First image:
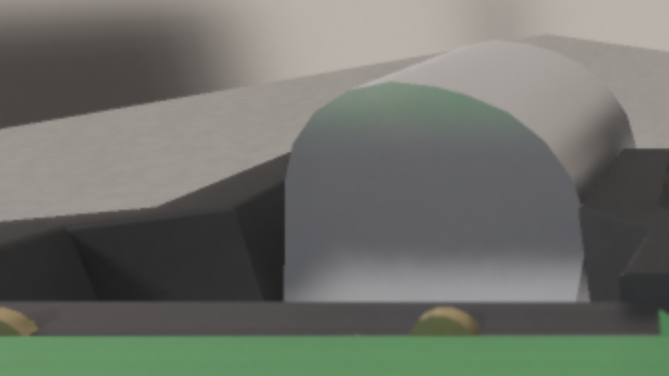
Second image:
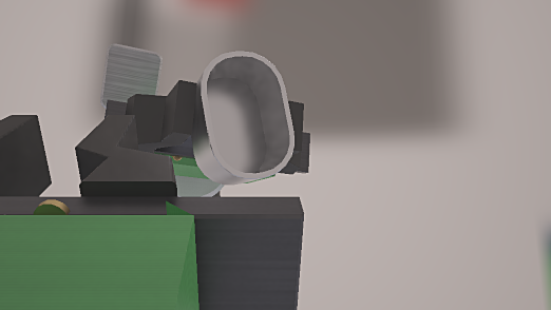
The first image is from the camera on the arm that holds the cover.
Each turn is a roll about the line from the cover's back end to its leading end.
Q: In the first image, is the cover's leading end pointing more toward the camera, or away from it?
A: Away
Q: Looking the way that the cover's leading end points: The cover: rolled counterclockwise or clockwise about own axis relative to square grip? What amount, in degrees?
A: Clockwise, 16°
